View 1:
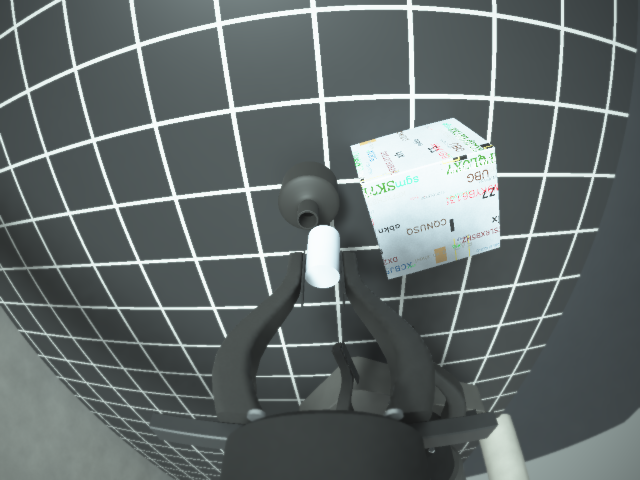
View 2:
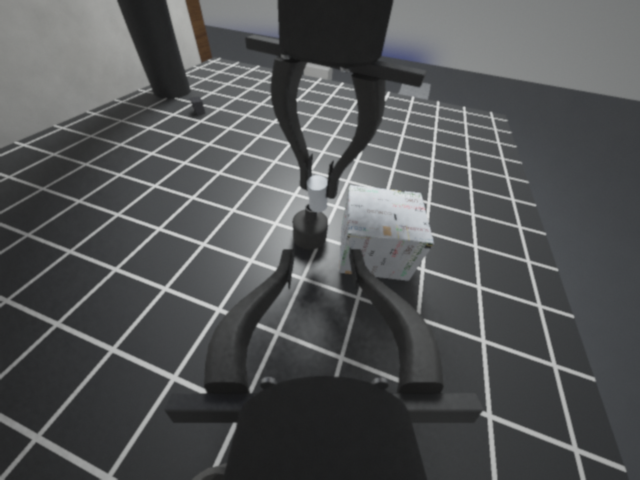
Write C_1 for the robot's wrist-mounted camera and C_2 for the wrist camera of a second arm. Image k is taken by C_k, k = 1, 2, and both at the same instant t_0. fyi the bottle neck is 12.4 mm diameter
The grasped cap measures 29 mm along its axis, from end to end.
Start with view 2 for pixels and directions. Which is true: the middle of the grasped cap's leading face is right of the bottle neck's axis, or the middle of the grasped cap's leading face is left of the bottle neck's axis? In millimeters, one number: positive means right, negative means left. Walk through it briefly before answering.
Leading end at (318, 205), bottle neck at (311, 207)
Gap along the axis ≈ 10.2 mm
Pushed straight on, it lands at (317, 213)
Its miss has a component of 7.0 px right
Scale that way ≈ 1.03 px/mm
Offset = 7.0 / 1.03 = 6.8 mm
Final answer: 6.8

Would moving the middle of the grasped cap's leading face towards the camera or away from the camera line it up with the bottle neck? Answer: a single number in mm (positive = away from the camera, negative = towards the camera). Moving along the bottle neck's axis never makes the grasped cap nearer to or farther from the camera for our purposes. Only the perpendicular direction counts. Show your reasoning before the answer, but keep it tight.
View 2: leading end at (318, 205), bottle neck at (311, 207)
View 1: leading end at (324, 236), bottle neck at (307, 220)
Let g be the gap along the axis, d the offset away from view 2's camera, and s the offset to the right in view 2
s ≈ 6.8 mm
In view 2 it looks 2.2 mm out along the axis: 0.73 g + 0.68 d - 0.01 s = 2.2
In view 1 it looks 8.4 mm out along the axis: 0.51 g - 0.77 d - 0.39 s = 8.4
Solving: g = 10.2 mm, d = -7.6 mm
Final answer: 7.6

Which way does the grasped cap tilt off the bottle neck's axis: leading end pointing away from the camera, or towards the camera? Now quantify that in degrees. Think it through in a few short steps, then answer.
If it were straight, the grasped cap would be seen about 48° from end-on
It's seen about 41° from end-on
Its back end leans 48 - 41 = 7° towards the camera, so its leading end points away from the camera
Final answer: 7 degrees away

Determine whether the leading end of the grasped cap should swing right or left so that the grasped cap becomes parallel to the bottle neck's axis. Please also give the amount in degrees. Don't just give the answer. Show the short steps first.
Leading end at (318, 205)
20 mm back along its center line: (317, 190)
If it were straight, that would be at (319, 188)
The difference has a component of 2.2 px left
At about 1.16 px/mm, that's 2.2 / 1.16 = 1.9 mm
Its back end leans asin(1.9 / 20) = 5° that way, so its leading end points right
Final answer: 5 degrees left
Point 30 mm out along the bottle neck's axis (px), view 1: (305, 251)
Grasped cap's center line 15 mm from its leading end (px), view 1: (323, 256)
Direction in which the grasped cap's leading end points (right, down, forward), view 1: [0.04, -0.67, 0.74]
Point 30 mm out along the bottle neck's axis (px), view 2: (312, 182)
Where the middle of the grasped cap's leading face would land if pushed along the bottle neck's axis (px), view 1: (324, 227)
